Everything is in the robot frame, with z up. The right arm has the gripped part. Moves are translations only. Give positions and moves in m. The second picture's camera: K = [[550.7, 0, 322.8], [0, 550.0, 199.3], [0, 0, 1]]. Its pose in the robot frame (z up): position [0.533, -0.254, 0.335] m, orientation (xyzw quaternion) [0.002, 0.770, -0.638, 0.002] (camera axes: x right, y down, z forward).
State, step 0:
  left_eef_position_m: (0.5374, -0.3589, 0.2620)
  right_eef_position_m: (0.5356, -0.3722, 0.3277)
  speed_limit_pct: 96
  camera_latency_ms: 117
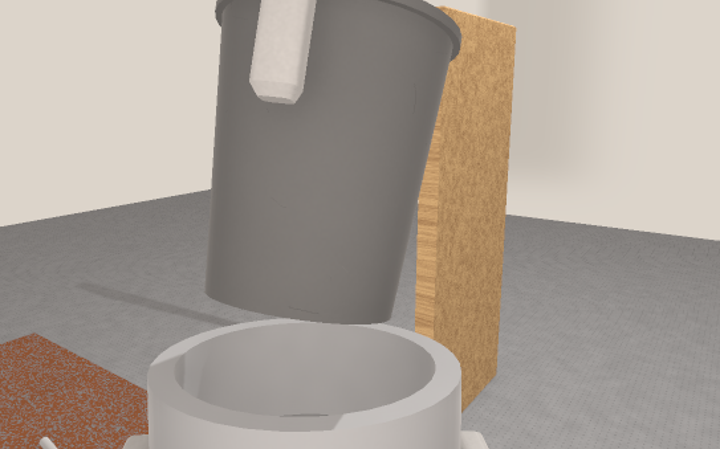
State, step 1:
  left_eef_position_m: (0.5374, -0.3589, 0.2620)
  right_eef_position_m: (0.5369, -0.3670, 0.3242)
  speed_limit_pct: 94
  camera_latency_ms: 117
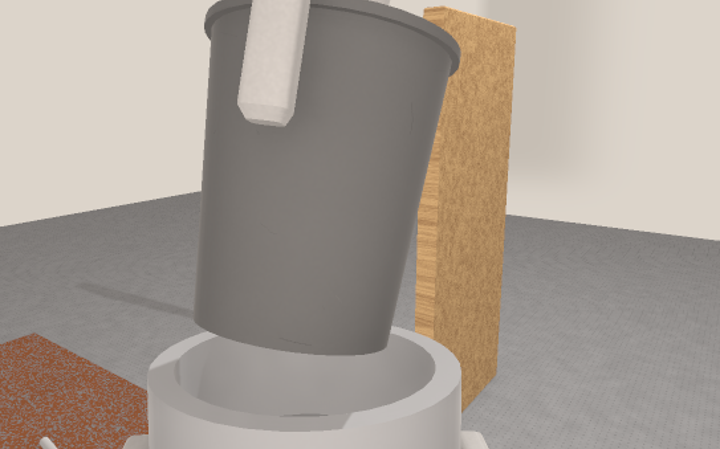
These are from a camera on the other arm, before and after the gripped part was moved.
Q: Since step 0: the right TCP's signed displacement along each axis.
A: (0.0013, 0.0052, -0.0035)

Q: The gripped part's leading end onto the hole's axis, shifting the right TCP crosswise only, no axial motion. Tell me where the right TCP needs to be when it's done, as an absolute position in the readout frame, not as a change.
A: (0.5340, -0.3666, 0.3242)

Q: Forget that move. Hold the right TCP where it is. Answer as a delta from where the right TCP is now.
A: (0.0000, 0.0000, 0.0000)
